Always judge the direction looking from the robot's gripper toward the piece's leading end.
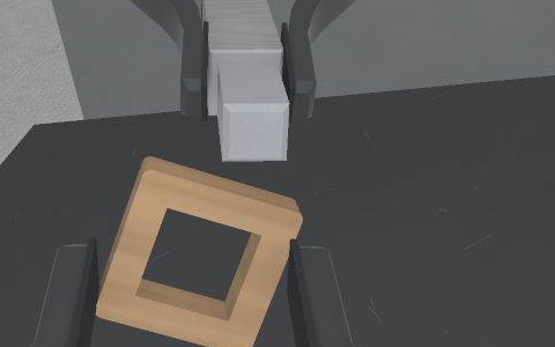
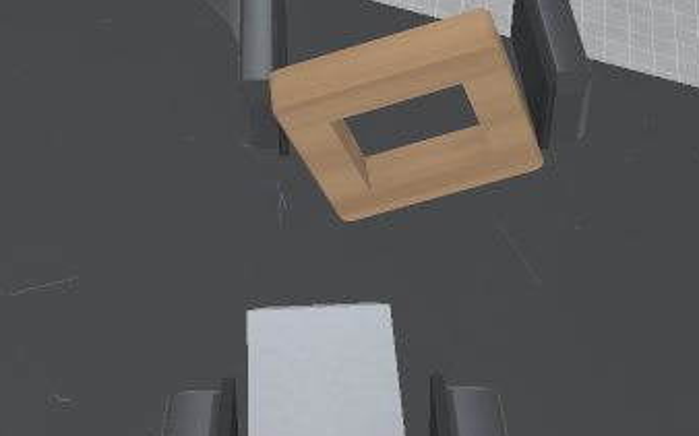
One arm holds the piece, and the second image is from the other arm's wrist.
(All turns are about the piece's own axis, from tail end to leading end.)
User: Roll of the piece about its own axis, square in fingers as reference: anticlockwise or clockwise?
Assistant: clockwise
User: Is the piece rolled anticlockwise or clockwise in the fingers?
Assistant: clockwise
